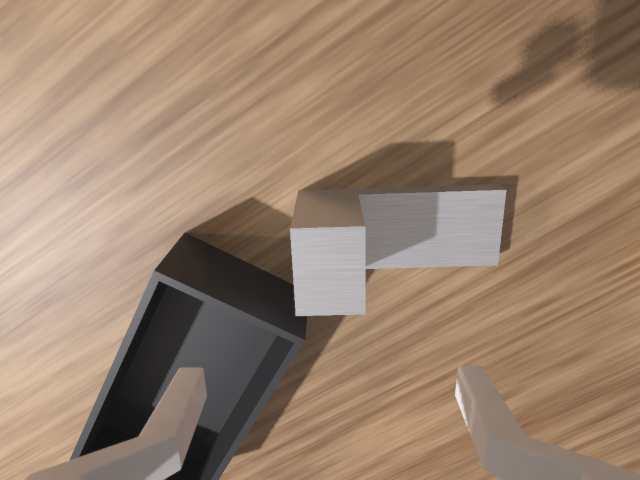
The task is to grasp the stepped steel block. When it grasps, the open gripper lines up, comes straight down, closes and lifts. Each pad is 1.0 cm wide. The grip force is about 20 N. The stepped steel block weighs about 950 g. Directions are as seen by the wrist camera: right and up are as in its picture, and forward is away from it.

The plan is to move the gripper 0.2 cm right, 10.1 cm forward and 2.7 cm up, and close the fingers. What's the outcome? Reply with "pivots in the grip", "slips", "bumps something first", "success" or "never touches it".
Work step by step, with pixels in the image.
Open fingertips: [260, 264] and [399, 263]
Their height above the table: 3.9 cm
Way in: clear.
The fingers overlap it by 2.1 cm from their tips.
Width at the pads: 3.2 cm
Once gripped, the pads press on it head-on.
Weight: about 950 g
Center of mass: [361, 240], 1.7 cm horizontally from the middle of where it's gripped
The pads can hold that.
Answer: success

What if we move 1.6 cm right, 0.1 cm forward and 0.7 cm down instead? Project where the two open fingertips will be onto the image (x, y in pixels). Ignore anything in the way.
[265, 408] and [514, 407]

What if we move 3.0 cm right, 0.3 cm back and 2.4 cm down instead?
[314, 475] and [572, 475]
